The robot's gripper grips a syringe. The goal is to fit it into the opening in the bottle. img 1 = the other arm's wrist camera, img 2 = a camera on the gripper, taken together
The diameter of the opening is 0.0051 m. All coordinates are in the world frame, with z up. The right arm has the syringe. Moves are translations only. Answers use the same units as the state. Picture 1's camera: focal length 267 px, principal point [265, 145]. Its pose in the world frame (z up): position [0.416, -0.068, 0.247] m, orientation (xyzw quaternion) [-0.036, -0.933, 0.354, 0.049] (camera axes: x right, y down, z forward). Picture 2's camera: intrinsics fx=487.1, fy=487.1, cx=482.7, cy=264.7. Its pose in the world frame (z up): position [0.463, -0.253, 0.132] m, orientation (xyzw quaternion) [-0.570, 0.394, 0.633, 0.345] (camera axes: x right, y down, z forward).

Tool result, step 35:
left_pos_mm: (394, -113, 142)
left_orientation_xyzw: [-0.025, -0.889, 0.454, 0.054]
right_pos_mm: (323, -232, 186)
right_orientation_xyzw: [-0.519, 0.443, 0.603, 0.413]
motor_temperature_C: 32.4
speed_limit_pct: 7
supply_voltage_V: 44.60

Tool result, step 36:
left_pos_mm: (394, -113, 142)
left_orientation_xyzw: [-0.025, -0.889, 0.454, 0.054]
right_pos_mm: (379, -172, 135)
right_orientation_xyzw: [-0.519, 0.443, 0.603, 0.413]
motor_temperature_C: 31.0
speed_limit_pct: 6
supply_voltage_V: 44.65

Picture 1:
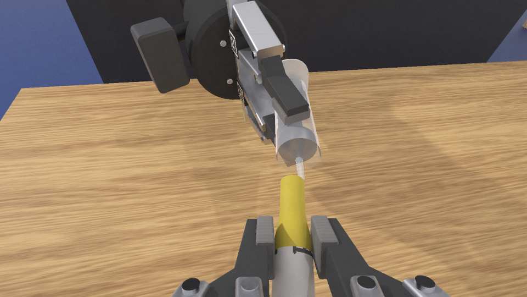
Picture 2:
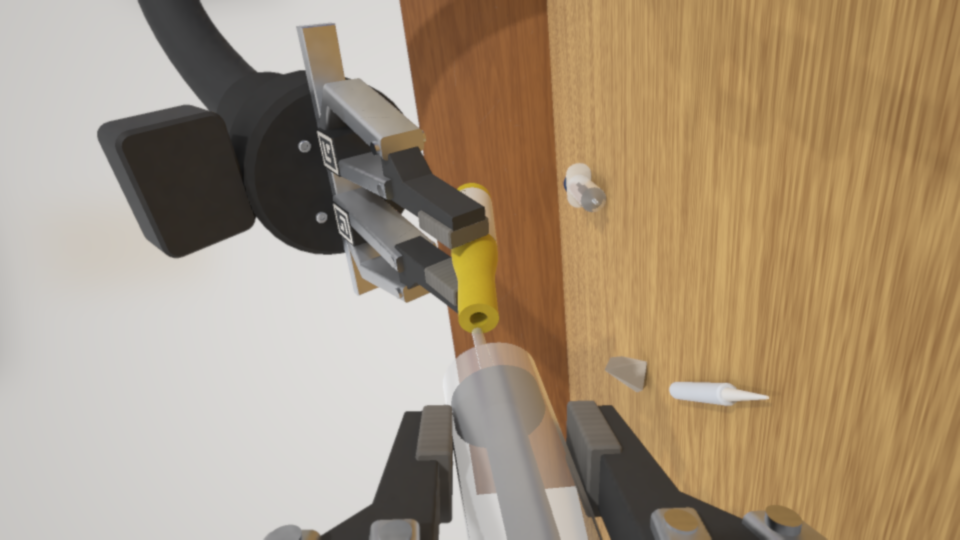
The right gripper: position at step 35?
(323, -232, 186)

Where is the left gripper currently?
(394, -113, 142)

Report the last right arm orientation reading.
[-0.519, 0.443, 0.603, 0.413]

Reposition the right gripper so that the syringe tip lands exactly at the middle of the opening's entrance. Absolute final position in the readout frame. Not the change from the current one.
(383, -172, 134)
